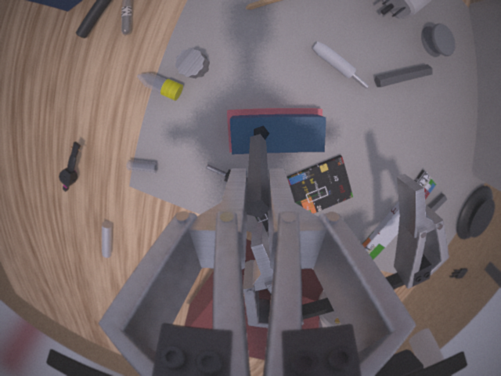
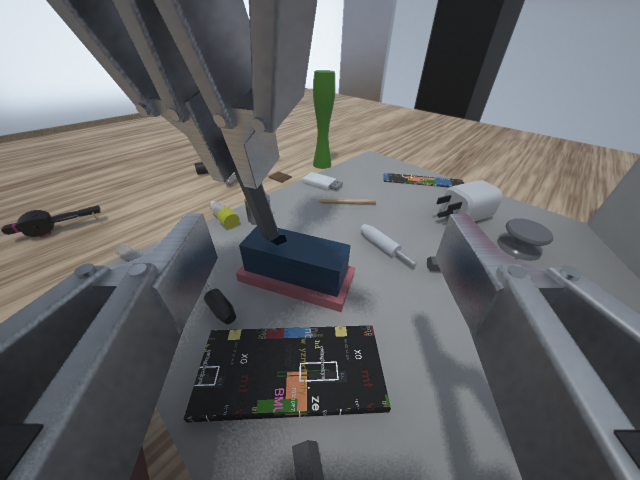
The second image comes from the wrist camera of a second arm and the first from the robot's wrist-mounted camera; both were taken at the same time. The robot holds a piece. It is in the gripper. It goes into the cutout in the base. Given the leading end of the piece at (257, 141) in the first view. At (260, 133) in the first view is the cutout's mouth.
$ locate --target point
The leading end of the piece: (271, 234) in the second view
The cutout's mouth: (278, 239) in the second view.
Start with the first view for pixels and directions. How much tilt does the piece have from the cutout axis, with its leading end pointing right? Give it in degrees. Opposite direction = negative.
1
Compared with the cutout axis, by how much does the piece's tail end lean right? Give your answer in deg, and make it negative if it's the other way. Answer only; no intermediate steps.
-1
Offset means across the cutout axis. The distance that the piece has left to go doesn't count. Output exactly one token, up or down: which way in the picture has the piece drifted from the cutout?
down
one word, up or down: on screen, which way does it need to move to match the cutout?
up
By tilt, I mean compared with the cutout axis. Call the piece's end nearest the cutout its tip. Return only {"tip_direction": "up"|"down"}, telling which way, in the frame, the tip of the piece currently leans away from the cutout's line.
{"tip_direction": "up"}
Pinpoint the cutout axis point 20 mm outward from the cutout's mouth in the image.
(262, 139)
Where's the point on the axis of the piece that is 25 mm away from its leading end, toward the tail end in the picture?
(257, 161)
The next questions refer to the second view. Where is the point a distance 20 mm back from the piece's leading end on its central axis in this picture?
(262, 212)
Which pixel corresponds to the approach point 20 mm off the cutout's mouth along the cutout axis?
(276, 213)
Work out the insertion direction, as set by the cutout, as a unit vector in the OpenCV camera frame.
[-0.03, 0.78, 0.62]
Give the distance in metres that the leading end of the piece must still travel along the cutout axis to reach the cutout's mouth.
0.0066 m
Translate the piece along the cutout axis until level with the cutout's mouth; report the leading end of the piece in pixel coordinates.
(272, 242)
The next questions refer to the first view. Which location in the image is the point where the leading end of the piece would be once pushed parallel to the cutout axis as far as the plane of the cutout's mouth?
(257, 139)
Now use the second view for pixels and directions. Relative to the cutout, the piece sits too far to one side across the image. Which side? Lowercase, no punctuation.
left
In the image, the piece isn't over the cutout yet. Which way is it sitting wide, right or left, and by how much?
Left, 4.3 mm
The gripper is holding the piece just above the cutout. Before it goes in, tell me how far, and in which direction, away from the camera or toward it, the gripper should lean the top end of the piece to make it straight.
12 degrees, away from the camera
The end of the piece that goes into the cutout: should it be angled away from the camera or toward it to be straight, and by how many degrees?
Toward the camera, 12°
